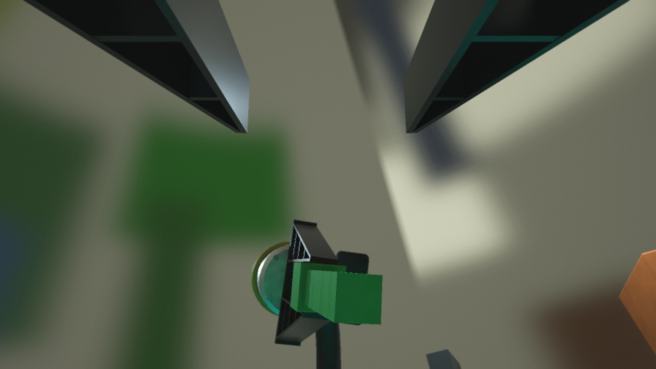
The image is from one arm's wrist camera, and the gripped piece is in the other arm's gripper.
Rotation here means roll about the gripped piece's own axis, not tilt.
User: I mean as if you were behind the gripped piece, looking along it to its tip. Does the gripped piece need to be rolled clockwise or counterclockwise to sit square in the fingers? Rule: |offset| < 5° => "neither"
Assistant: neither
